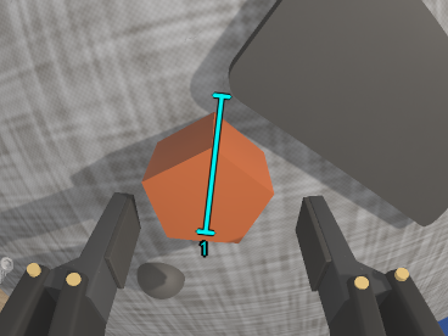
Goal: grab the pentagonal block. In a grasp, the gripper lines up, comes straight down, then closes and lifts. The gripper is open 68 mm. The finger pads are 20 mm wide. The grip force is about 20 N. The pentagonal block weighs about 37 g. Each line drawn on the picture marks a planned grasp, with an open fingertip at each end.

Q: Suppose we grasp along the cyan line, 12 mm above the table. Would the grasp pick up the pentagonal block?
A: Yes.
